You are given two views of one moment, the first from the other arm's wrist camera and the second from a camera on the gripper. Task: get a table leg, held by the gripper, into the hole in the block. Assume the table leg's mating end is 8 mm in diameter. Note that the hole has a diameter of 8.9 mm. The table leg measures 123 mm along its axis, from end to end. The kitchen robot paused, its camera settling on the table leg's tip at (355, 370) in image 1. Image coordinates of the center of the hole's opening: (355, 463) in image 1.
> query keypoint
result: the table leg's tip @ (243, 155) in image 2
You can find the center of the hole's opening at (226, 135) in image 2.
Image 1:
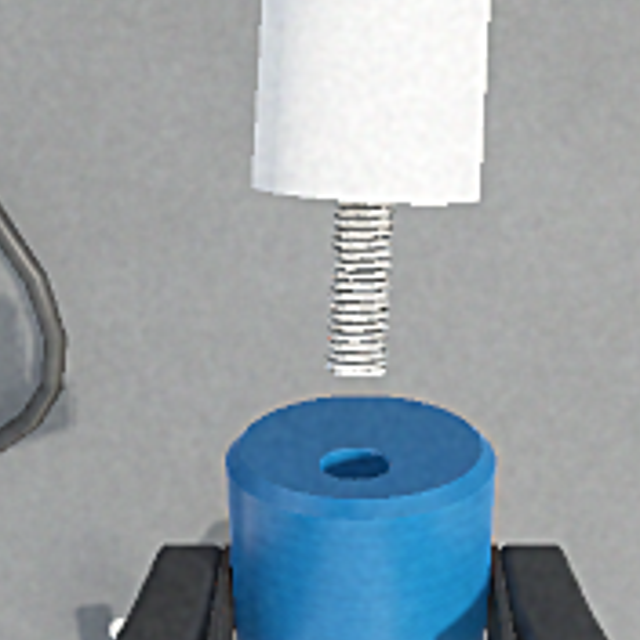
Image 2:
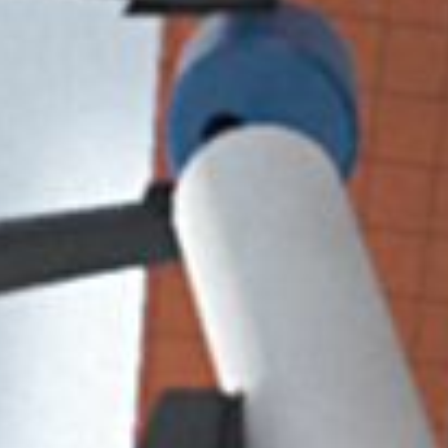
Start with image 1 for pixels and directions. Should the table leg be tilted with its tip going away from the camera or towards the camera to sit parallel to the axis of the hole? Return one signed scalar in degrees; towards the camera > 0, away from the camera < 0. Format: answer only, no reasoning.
-10

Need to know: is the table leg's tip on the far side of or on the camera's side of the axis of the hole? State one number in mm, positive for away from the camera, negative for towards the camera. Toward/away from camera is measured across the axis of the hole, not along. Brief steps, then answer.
Image 1: tip at (355, 370), hole at (355, 463)
Image 2: tip at (243, 155), hole at (226, 135)
Let g be the gap along the axis, d the offset away from image 1's camera, and s the offset to the right in image 1
s ≈ 0.1 mm
In image 1 it looks 12.0 mm out along the axis: 0.9 g + 0.44 d = 12.0
In image 2 it looks 3.6 mm across the axis (right is positive): 0.97 d + 0.25 s = 3.6
Solving: g = 11.5 mm, d = 3.7 mm
Answer: 3.7

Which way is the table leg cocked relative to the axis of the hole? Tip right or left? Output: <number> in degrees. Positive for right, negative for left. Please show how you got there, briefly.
Tip at (355, 370)
30 mm back along its center line: (369, 127)
If it were straight, that would be at (355, 131)
The difference has a component of 13.9 px right
At about 8.4 px/mm, that's 13.9 / 8.4 = 1.7 mm
Its rear end leans asin(1.7 / 30) = 3° that way, so its tip points left
Answer: -3
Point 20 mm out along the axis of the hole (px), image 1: (355, 318)
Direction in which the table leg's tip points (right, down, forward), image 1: [-0.05, 0.93, 0.35]
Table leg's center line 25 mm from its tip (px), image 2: (261, 212)
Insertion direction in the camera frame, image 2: [0.00, -0.47, 0.88]
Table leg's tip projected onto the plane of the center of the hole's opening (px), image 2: (246, 135)
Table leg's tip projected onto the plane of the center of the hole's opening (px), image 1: (356, 451)
